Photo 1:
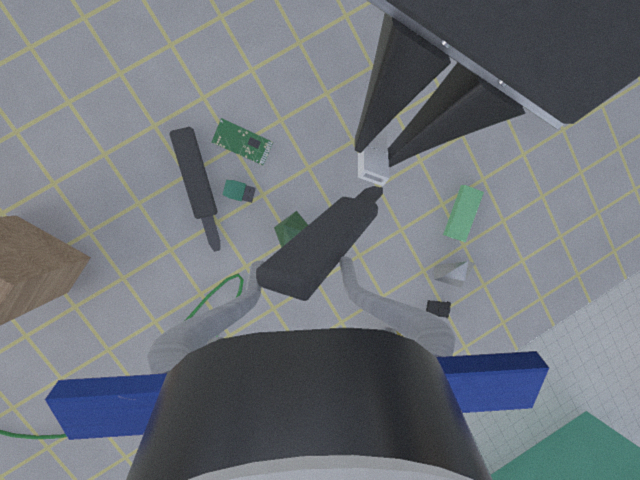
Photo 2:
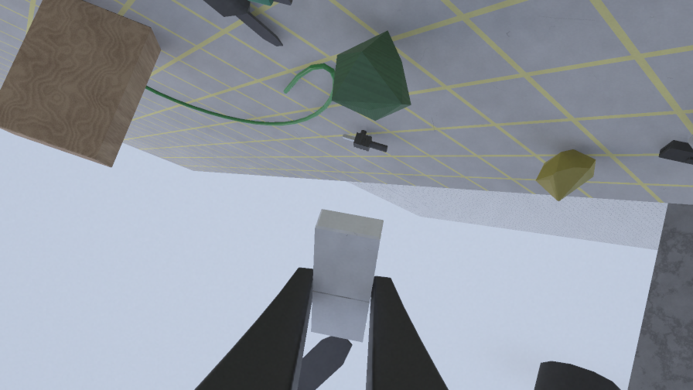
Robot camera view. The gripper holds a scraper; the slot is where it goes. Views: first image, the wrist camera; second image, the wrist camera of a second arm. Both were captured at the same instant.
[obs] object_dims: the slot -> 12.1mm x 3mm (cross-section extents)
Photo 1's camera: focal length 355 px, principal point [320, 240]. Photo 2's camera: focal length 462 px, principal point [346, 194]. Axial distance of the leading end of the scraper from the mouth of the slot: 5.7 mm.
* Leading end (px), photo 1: [378, 187]
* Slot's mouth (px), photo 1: [373, 177]
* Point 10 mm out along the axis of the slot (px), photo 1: [374, 191]
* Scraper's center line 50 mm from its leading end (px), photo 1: [346, 219]
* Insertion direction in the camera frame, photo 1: [0.06, -0.84, 0.54]
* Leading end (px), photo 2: [346, 338]
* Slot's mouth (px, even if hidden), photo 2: [339, 327]
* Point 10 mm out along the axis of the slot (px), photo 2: [337, 344]
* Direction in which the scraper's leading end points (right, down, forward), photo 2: [0.62, -0.70, -0.37]
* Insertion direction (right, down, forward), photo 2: [0.07, -0.76, -0.65]
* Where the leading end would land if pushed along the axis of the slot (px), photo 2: [347, 328]
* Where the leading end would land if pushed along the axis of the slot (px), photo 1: [377, 179]
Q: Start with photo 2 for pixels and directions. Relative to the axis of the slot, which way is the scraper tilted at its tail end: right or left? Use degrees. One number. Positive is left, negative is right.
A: +33
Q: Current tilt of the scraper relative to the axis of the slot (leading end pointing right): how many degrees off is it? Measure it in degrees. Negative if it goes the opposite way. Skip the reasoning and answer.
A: +33
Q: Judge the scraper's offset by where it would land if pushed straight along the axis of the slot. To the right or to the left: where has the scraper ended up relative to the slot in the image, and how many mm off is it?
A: To the right, 2.8 mm
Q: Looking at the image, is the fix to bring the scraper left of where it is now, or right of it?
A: The fix is to bring it left.
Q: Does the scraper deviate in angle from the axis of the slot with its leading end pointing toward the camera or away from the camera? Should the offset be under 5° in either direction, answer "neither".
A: Away
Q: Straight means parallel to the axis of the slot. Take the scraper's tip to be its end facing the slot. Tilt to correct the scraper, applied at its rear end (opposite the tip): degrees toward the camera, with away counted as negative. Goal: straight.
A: -15°
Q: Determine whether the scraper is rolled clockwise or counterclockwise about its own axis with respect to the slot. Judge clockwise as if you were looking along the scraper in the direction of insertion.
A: Counterclockwise
